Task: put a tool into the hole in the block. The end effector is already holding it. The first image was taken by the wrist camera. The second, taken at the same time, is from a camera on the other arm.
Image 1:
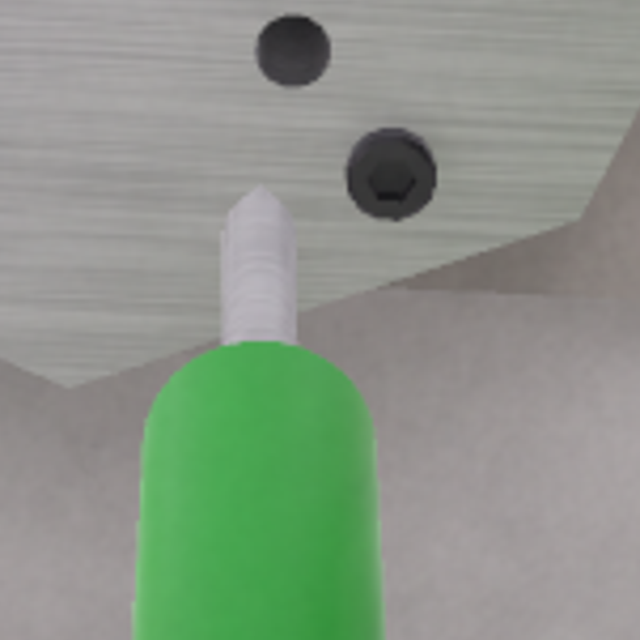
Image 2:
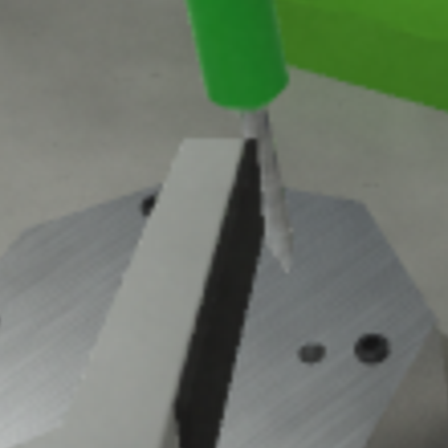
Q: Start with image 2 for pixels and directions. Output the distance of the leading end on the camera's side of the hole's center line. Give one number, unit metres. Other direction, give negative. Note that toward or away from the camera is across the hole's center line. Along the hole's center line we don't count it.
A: 0.0017
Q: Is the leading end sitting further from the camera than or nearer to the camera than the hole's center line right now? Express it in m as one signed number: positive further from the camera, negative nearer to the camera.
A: -0.0017
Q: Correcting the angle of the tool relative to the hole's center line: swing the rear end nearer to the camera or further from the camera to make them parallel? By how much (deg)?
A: 0°
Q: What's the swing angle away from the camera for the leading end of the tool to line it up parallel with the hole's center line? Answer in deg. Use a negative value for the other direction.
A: 0
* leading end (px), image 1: (259, 190)
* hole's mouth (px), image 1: (293, 51)
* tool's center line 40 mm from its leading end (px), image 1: (259, 584)
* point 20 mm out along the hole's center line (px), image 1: (296, 207)
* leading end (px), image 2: (287, 270)
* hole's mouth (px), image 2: (312, 353)
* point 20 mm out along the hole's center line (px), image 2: (286, 234)
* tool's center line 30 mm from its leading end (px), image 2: (243, 66)
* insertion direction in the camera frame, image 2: [0.08, 0.80, 0.60]
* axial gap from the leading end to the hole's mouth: 0.0158 m
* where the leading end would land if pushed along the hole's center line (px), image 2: (308, 363)
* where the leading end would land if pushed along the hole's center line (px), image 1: (259, 68)
